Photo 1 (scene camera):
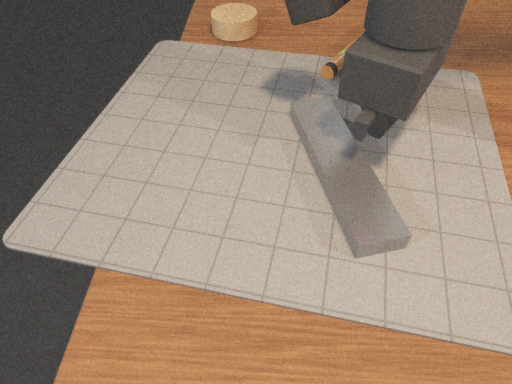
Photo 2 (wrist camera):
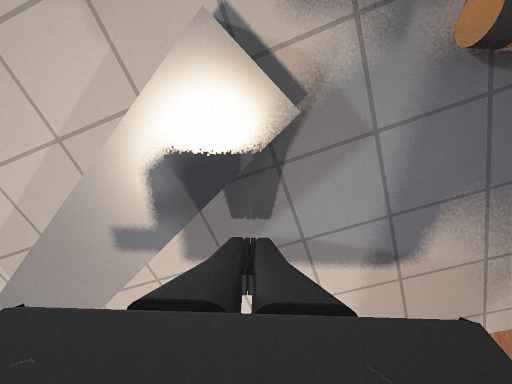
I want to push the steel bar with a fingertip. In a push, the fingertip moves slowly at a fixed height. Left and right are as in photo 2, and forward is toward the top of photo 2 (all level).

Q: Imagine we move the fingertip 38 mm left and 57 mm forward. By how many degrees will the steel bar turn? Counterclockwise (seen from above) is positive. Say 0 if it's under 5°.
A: 30

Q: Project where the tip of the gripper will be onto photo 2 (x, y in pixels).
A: (137, 108)

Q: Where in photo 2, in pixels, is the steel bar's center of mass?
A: (119, 223)

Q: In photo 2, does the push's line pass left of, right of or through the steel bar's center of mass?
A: Right of it
